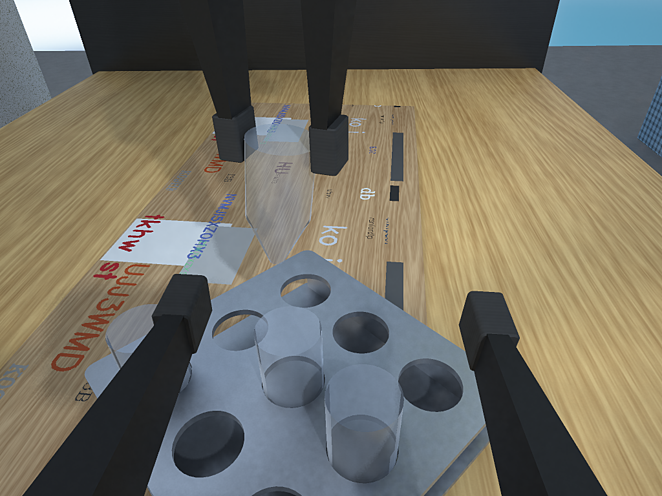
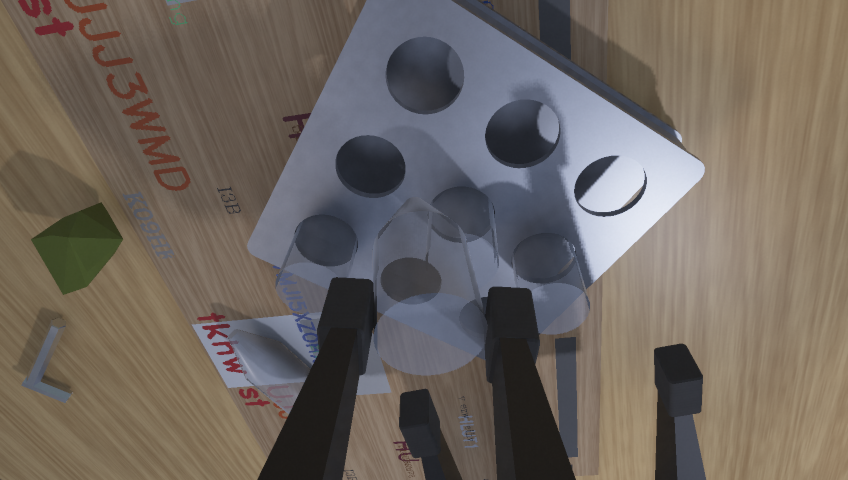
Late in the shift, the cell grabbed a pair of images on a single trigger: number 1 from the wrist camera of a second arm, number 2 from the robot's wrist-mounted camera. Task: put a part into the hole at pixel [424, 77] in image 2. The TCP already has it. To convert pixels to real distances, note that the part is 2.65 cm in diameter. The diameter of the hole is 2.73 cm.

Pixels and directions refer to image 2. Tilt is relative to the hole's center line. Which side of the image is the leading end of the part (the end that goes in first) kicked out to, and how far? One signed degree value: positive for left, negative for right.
7.3°
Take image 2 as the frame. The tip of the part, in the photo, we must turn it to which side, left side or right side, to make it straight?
right
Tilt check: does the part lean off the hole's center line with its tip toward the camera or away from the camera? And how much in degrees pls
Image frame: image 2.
away, 1.1 degrees
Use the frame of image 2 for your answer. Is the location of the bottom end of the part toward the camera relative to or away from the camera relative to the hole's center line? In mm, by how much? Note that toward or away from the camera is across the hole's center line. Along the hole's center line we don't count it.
away, 27.0 mm
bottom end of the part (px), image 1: (276, 259)
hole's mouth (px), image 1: (305, 290)
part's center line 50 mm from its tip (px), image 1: (280, 156)
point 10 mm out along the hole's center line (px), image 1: (304, 275)
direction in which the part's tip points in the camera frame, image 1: [-0.10, 0.78, 0.61]
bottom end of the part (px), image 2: (414, 205)
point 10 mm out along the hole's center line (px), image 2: (423, 87)
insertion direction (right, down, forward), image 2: [0.05, -0.58, 0.81]
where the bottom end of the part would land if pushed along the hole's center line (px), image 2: (421, 148)
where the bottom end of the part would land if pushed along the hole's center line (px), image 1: (284, 324)
